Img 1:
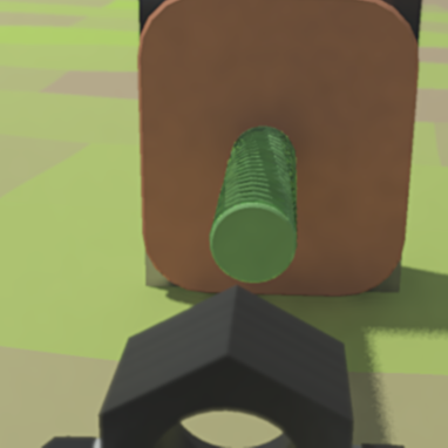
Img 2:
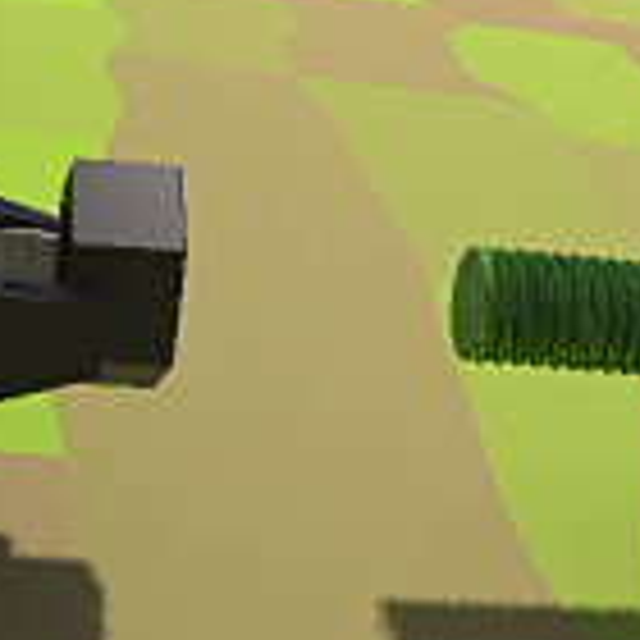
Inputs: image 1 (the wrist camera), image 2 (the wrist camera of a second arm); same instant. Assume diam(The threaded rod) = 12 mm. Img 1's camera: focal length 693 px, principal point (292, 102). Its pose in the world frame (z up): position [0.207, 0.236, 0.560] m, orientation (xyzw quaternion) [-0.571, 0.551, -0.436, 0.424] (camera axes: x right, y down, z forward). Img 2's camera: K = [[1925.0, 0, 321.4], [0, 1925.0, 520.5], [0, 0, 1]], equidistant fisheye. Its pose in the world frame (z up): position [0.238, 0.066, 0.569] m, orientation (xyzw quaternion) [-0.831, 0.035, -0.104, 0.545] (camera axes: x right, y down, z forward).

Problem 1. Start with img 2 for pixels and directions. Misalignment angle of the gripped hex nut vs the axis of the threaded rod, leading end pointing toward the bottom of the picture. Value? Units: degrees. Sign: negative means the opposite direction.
0

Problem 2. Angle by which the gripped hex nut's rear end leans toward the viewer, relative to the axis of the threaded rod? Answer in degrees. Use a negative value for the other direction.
0

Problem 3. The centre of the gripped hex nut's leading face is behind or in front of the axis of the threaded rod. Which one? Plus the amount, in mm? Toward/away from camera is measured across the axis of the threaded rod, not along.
0.1 mm in front

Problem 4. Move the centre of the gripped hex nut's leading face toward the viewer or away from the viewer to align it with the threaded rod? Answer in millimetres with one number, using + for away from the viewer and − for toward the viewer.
0.1

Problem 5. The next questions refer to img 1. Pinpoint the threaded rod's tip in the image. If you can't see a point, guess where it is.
(253, 244)

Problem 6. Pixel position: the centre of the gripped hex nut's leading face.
(236, 391)

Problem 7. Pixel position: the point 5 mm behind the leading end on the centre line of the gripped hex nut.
(231, 430)

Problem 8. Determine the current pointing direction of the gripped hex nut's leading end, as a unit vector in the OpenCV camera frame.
[0.00, -0.26, 0.97]

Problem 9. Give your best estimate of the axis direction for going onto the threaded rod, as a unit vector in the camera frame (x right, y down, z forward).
[0.00, -0.26, 0.97]

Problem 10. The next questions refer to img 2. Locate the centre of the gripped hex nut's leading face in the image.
(168, 279)

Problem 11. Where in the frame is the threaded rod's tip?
(466, 303)

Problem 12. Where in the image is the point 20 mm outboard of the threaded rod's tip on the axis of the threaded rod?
(267, 287)

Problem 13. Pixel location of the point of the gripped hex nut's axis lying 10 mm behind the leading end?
(64, 272)

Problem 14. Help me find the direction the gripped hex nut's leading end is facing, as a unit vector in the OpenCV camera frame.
[0.97, 0.05, 0.22]

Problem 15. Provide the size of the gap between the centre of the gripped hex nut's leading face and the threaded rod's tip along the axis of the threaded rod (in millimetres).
29.5

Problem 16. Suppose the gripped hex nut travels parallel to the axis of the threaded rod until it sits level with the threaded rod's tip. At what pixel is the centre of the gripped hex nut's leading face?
(466, 302)

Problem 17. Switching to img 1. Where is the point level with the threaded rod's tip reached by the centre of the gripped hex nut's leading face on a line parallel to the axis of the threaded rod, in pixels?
(253, 244)

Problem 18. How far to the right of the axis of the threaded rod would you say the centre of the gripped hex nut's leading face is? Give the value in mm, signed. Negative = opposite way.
0.0
